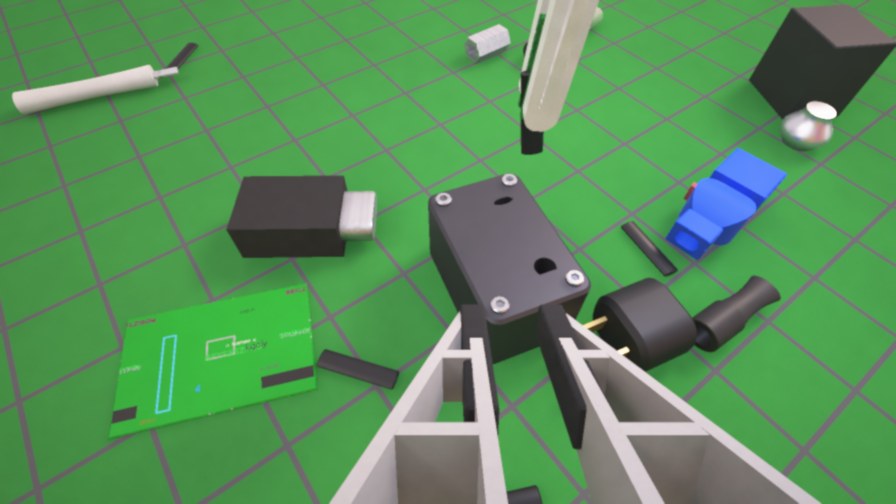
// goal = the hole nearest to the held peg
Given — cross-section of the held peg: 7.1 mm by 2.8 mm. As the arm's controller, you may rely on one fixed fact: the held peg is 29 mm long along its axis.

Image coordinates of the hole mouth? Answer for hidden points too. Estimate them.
(503, 200)
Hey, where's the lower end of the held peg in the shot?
(531, 153)
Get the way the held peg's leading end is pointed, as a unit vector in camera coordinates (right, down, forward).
[0.13, 0.61, 0.78]
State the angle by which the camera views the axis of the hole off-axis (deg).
42.8
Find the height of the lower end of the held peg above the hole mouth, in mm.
25
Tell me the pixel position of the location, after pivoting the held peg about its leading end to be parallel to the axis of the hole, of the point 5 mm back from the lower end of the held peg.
(534, 140)
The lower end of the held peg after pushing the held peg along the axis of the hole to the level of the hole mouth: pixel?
(521, 204)
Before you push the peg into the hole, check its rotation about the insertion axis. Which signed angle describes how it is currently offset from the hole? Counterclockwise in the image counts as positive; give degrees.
-21.6°
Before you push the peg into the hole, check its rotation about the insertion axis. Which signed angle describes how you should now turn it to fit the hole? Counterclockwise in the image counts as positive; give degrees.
+21.6°
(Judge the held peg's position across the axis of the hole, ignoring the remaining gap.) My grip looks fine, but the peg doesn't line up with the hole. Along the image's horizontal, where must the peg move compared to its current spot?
To the left of it.
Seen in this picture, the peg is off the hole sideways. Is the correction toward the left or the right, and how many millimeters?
Toward the left, 7 mm
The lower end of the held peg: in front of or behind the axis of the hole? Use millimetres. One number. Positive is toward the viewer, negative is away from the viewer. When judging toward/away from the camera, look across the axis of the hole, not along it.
1
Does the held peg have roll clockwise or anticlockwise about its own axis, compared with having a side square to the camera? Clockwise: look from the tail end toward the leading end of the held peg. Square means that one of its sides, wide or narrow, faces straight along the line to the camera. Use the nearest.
Anticlockwise
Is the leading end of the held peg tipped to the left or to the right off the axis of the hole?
Right
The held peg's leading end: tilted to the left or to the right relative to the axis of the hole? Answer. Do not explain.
Right
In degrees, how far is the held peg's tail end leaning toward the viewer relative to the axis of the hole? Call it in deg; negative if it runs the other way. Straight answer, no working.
-0.4
